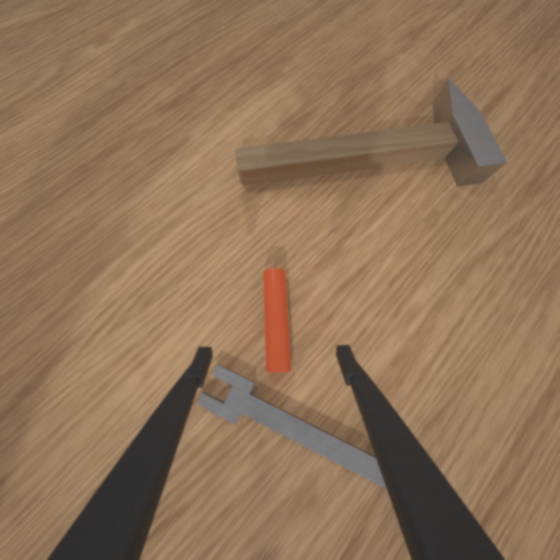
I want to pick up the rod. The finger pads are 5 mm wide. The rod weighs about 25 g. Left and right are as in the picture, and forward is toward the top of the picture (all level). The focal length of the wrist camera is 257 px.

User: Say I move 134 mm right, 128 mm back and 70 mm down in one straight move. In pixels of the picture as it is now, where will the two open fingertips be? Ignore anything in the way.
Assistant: (422, 552) and (522, 549)

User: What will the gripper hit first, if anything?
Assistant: Nothing

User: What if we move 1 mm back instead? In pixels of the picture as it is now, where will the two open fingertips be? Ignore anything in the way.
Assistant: (212, 352) and (335, 351)

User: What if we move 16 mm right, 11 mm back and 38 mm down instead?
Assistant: (248, 370) and (347, 369)

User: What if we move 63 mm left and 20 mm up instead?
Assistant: (69, 350) and (213, 348)

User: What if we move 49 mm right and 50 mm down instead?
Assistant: (294, 353) and (385, 352)

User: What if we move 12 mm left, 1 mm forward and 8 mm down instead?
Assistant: (195, 349) and (311, 348)

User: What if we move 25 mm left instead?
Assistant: (166, 351) and (289, 349)

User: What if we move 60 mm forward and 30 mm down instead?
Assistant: (228, 267) and (321, 267)

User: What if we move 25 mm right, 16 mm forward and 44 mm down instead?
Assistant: (261, 331) and (353, 330)
